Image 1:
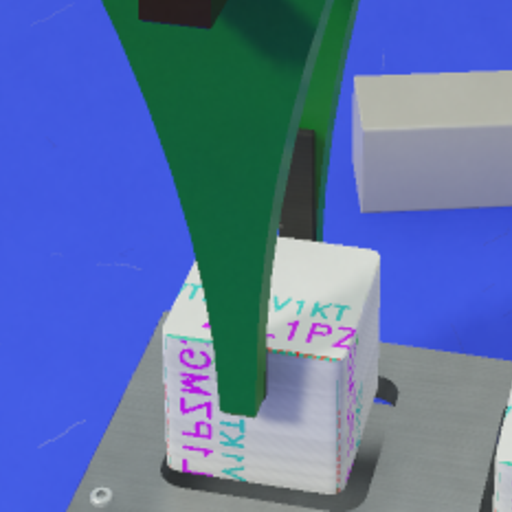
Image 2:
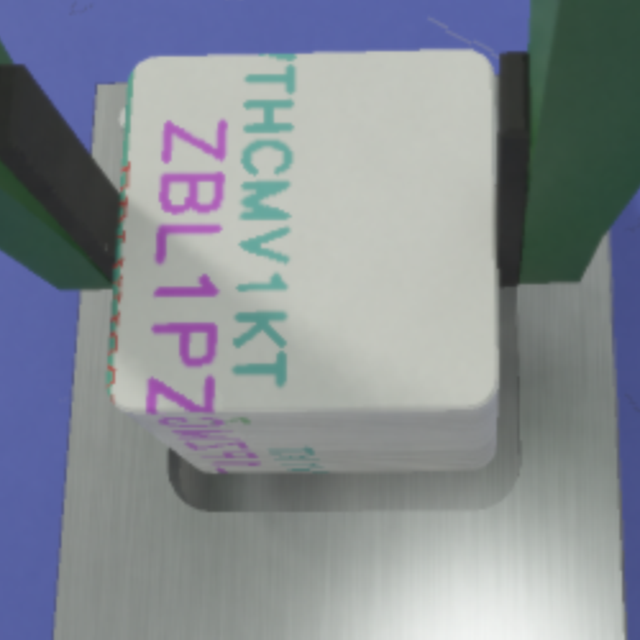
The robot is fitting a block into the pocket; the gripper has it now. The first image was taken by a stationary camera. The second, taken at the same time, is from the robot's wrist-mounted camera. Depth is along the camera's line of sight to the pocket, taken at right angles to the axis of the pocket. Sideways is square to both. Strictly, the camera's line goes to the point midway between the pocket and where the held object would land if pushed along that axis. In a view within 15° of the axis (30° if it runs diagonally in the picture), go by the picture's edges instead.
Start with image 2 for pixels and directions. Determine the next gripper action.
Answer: It's lined up and straight, so push it straight in.
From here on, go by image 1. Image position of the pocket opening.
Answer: (282, 429)
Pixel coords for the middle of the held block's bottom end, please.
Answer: (275, 423)
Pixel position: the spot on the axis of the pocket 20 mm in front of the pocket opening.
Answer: (282, 344)
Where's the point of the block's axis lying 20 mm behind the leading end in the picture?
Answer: (274, 338)
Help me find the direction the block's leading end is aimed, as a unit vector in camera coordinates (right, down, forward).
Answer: [-0.03, 0.89, 0.46]
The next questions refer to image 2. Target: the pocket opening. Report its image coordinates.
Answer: (345, 338)
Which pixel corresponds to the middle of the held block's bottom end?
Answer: (343, 323)
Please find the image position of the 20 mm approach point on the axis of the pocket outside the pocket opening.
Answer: (322, 281)
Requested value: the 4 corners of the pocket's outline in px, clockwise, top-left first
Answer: (183, 181), (514, 175), (521, 510), (164, 512)
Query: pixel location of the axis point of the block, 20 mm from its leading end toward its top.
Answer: (320, 263)
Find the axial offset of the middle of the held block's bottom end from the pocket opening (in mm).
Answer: 1.2
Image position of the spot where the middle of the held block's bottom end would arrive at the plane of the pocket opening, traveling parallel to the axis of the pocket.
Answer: (344, 326)
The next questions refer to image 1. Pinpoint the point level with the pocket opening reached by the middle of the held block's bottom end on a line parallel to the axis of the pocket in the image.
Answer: (275, 428)
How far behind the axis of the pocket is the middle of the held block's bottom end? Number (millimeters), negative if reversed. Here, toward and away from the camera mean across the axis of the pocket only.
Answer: 0.3
